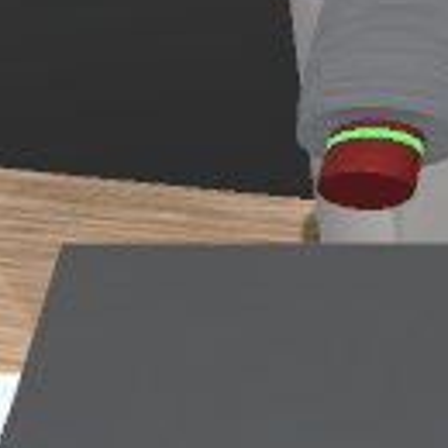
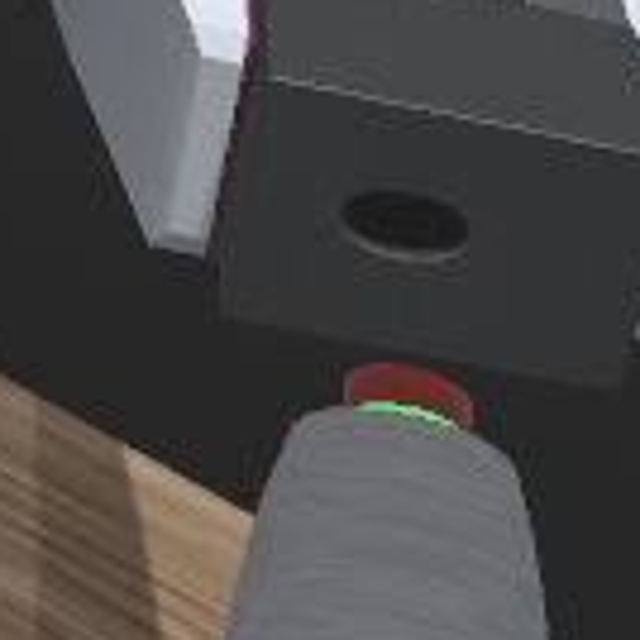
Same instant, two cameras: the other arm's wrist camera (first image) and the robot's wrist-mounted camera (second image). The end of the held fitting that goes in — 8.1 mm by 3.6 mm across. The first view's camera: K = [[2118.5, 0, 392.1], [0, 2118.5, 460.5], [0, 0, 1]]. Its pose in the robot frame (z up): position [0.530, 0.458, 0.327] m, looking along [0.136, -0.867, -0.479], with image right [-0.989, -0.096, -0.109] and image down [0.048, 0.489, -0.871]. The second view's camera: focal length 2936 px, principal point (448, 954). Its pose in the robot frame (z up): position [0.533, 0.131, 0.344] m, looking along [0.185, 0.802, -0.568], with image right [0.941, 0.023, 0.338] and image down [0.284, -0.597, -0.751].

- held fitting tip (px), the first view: (364, 190)
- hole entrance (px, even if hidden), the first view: (337, 354)
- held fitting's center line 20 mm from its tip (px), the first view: (390, 92)
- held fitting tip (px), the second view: (408, 392)
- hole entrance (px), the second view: (404, 225)
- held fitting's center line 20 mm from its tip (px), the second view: (399, 529)
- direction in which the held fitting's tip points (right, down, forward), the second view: [0.02, -0.55, 0.84]
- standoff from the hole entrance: 28 mm
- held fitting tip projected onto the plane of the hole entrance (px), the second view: (382, 220)
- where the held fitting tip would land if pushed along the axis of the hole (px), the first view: (360, 353)

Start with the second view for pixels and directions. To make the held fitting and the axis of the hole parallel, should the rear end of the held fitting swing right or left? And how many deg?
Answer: 4.9° right

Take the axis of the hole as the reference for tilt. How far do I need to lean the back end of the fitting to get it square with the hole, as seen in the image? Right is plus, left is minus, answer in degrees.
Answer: 4.9°

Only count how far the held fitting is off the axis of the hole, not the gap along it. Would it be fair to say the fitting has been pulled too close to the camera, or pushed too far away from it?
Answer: pulled

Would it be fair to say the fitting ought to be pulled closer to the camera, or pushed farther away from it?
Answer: pushed

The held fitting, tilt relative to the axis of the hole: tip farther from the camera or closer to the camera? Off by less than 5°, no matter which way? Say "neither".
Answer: neither

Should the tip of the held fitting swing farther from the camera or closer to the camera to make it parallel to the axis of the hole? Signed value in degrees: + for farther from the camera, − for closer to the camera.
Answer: -3.8

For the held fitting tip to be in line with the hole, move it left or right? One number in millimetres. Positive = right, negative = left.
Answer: 1

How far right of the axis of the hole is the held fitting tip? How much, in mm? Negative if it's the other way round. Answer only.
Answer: -1

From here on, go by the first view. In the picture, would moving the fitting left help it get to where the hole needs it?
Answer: Yes

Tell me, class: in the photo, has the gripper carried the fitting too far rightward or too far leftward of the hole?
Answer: It has carried it too far rightward.
